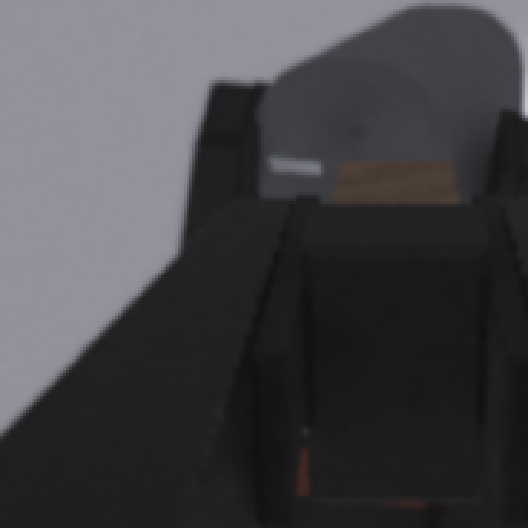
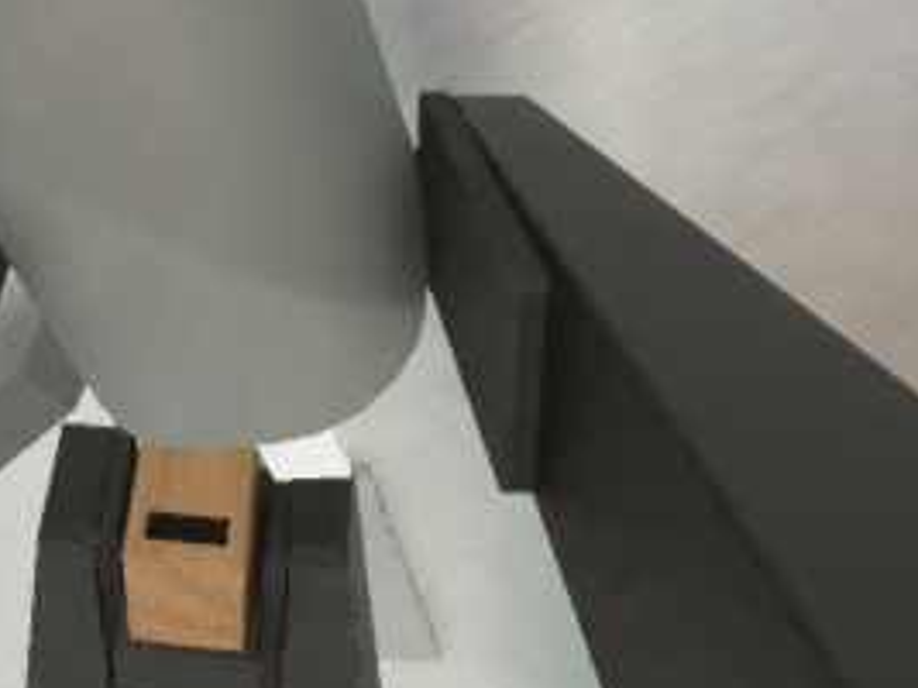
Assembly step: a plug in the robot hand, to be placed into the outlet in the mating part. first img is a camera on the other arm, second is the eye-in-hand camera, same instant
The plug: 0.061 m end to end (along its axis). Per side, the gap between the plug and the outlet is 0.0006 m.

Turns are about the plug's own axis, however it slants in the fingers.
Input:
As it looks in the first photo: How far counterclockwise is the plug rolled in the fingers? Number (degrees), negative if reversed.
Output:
9

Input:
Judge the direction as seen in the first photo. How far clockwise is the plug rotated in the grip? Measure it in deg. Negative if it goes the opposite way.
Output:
-9

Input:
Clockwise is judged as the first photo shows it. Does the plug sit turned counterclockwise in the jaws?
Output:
Yes

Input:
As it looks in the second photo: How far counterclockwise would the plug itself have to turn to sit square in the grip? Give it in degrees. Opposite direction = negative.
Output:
9
